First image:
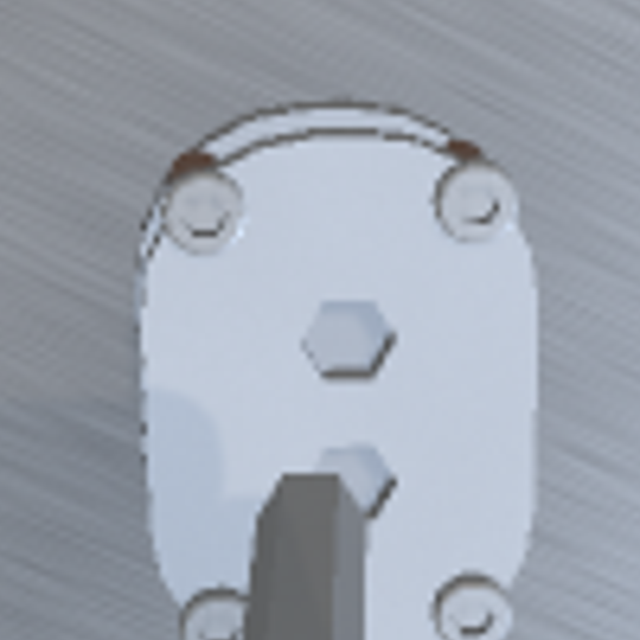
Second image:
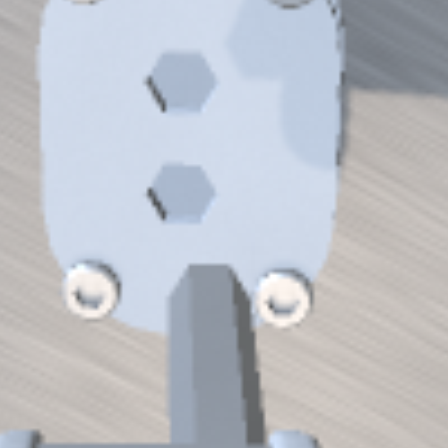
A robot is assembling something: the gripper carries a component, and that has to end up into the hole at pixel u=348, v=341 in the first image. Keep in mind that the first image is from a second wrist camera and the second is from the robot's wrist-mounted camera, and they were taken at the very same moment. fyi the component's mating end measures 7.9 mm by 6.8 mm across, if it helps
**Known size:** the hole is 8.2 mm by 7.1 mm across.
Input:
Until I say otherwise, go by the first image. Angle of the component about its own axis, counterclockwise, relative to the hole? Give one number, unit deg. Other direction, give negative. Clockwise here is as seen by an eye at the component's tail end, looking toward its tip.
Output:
-1

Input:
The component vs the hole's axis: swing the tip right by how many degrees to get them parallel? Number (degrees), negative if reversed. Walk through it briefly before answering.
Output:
Tip at [311, 516]
20 mm back along its center line: [303, 635]
If it were straight, that would be at [340, 635]
The difference has a component of 35.2 px left
At about 15.54 px/mm, that's 35.2 / 15.54 = 2.3 mm
Its tail end leans asin(2.3 / 20) = 7° that way, so its tip points right
So: -7

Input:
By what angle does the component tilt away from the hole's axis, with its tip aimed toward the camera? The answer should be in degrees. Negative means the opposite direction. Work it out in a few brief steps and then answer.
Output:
Tip at [311, 516]
20 mm back along its center line: [303, 635]
If it were straight, that would be at [340, 635]
The difference has a component of 8.7 px toward the camera
At about 14.0 px/mm, that's 8.7 / 14.0 = 0.6 mm
Its tail end leans asin(0.6 / 20) = 2° that way, so its tip points away from the camera
So: -2
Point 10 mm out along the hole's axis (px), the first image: [361, 381]
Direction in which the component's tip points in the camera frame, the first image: [0.01, -0.41, 0.91]
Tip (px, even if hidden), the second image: [208, 296]
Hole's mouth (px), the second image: [182, 194]
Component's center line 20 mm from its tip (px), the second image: [214, 384]
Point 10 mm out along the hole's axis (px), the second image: [172, 224]
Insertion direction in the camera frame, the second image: [0.13, -0.41, 0.90]
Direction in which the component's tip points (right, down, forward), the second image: [0.01, -0.41, 0.91]
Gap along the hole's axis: 33.8 mm
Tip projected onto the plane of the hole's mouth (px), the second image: [237, 184]
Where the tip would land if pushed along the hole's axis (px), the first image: [275, 361]
